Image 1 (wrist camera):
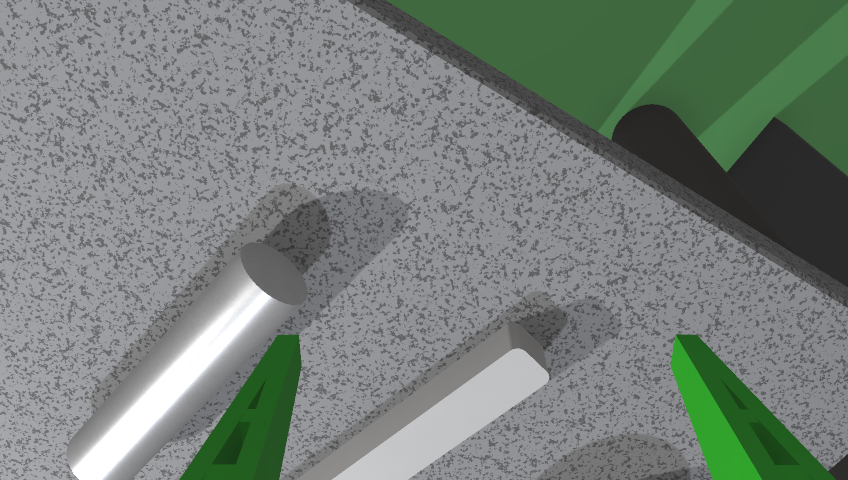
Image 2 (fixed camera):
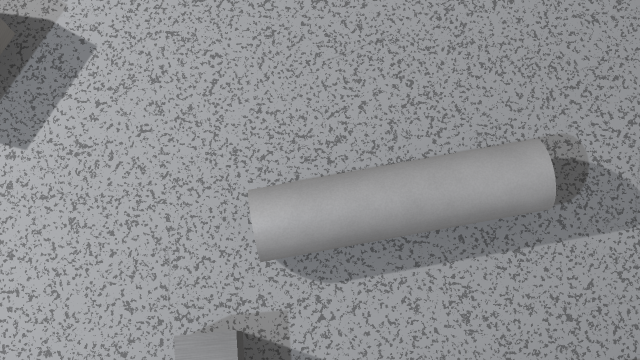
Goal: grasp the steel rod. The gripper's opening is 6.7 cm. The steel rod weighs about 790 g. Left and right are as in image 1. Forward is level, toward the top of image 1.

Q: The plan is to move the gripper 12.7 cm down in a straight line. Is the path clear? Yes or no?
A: Yes
